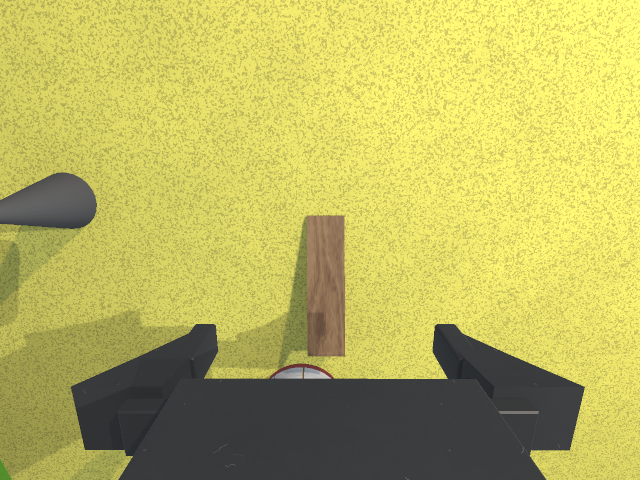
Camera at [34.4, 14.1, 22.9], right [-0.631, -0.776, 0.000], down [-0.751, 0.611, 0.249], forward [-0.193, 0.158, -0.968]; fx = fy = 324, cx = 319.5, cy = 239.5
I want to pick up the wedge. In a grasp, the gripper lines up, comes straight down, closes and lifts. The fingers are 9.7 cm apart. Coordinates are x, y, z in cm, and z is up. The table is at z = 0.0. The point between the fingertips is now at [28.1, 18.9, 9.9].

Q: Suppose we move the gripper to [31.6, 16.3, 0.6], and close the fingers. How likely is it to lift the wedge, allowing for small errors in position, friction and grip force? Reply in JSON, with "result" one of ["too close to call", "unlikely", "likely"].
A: {"result": "unlikely"}
